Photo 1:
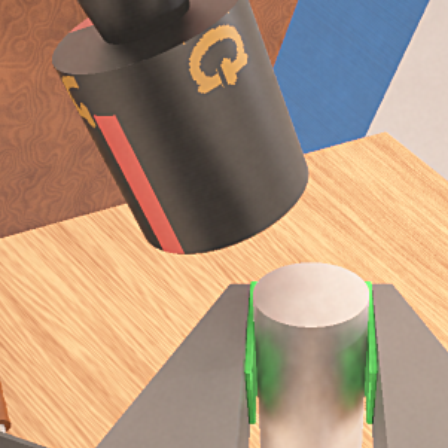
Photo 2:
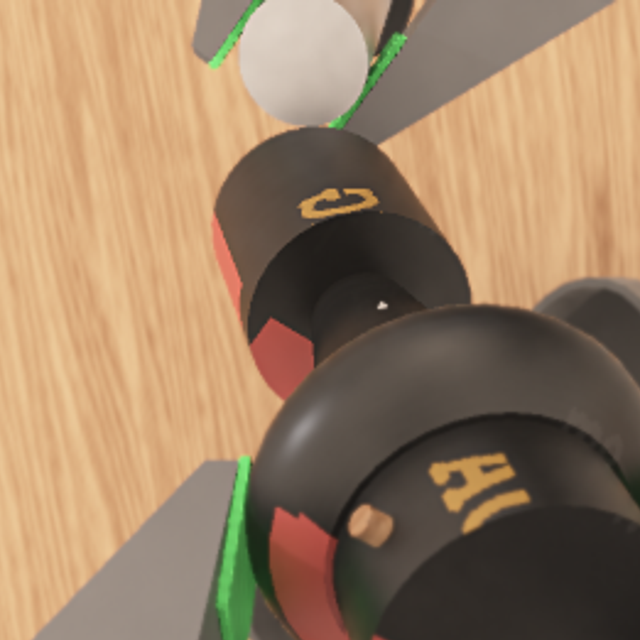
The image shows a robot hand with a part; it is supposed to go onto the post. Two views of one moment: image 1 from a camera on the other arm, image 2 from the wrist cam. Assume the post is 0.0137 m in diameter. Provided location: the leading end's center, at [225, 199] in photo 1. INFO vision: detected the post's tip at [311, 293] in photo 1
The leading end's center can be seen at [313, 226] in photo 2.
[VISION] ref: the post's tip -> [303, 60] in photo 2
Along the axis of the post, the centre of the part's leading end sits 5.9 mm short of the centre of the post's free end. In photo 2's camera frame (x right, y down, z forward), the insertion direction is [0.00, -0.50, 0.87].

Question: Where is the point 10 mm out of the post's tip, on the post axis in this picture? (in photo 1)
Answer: [311, 217]
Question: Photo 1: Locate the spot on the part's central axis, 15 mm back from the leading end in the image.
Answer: [177, 91]
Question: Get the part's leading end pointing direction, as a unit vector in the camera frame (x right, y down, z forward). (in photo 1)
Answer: [0.30, 0.70, 0.65]
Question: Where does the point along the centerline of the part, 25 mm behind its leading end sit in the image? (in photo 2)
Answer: [366, 329]
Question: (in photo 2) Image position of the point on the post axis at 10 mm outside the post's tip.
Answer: [293, 78]
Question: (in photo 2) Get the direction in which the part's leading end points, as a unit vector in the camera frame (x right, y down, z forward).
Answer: [-0.28, -0.58, 0.77]
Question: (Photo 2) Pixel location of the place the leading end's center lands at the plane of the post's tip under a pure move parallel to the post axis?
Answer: [318, 211]
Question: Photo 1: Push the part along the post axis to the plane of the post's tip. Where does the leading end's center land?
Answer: [228, 241]
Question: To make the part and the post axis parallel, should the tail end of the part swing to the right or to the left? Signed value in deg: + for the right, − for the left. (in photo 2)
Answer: -16
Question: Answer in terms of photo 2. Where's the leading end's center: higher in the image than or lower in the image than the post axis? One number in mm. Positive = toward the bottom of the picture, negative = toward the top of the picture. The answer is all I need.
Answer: 16
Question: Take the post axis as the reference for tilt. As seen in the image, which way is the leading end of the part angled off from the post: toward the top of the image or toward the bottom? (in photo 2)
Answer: top
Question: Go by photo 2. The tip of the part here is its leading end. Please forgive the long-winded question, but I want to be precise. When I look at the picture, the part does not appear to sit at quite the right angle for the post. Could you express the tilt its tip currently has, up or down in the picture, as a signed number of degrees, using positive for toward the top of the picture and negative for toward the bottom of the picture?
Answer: +7°
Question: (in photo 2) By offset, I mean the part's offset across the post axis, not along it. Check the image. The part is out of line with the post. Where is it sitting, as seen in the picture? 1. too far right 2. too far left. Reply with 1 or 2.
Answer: 1
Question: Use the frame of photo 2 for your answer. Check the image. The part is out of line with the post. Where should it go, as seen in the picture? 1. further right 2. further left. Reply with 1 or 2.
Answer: 2
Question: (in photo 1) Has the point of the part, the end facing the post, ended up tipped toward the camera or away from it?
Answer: Away from it
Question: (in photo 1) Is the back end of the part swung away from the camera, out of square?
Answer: No
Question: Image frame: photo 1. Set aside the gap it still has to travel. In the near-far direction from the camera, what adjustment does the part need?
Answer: Move it nearer the camera.
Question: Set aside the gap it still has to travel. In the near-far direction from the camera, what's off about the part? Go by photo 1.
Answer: It's too far from the camera.
